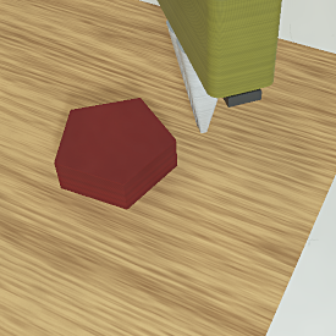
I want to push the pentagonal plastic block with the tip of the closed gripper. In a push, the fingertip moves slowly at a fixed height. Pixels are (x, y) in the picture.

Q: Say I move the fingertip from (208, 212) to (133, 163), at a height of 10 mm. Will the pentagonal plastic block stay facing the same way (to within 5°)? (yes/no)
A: yes
